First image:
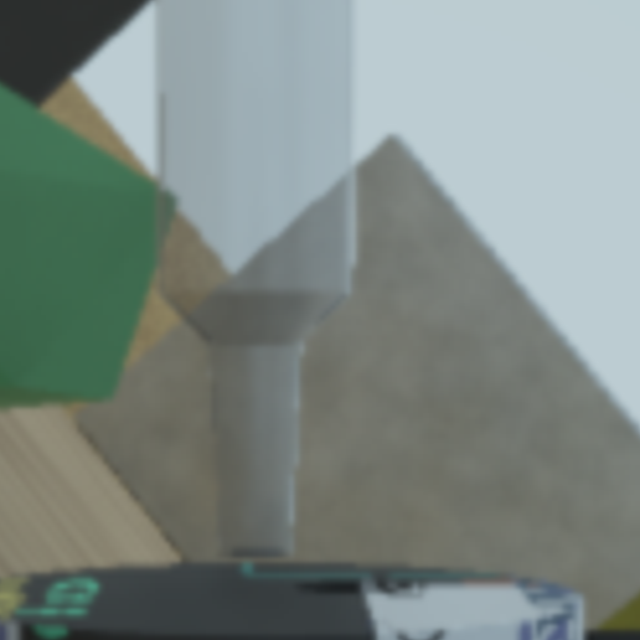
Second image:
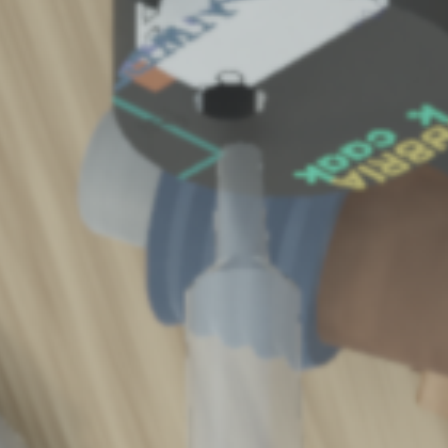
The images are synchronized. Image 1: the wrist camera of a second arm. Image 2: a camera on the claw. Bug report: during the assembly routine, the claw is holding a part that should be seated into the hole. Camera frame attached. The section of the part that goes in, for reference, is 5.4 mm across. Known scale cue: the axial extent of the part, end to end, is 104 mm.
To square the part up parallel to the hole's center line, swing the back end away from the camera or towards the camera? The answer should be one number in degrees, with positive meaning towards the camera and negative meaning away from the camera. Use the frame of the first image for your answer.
0
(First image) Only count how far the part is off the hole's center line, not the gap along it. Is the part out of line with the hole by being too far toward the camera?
No
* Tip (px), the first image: (254, 553)
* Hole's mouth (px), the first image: (354, 587)
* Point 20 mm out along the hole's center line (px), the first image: (356, 237)
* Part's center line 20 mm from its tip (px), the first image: (254, 212)
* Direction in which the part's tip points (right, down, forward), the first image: [0.00, 0.99, 0.14]
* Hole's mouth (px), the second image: (229, 101)
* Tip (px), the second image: (239, 154)
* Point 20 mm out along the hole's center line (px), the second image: (233, 291)
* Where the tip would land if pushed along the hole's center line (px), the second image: (239, 140)
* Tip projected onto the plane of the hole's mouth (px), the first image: (255, 578)
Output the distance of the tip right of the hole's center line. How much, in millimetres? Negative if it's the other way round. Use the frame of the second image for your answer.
0.9
